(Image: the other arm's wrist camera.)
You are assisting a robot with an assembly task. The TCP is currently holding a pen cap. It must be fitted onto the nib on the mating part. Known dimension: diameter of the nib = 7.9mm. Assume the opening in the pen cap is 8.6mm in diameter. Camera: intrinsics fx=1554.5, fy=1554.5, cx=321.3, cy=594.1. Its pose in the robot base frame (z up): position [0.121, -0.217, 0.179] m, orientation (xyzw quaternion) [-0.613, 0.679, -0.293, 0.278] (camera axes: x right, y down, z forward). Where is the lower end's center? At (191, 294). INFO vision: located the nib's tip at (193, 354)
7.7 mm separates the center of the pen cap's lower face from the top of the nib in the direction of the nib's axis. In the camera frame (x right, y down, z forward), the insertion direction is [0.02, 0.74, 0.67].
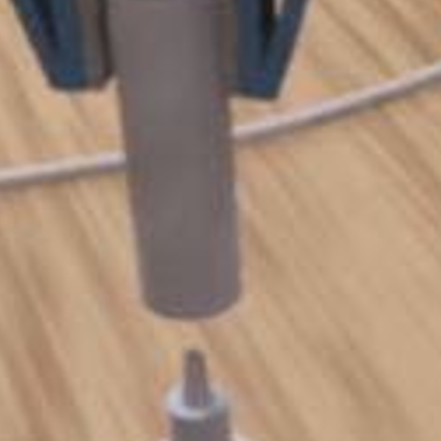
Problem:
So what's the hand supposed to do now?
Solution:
It's lined up and straight, so push it straight on.
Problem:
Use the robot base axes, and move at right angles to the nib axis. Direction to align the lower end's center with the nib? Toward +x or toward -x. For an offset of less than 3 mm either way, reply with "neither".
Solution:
neither
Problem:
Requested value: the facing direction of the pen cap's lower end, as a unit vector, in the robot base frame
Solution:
[0.00, 0.00, -1.00]
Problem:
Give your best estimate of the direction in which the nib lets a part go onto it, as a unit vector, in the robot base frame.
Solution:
[0.00, 0.00, -1.00]
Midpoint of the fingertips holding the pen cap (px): (173, 75)
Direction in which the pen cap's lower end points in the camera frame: [0.02, 0.74, 0.67]
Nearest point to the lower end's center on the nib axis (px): (188, 295)
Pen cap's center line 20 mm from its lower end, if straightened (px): (176, 121)
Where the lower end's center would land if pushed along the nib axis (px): (196, 354)
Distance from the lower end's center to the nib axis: 0 mm
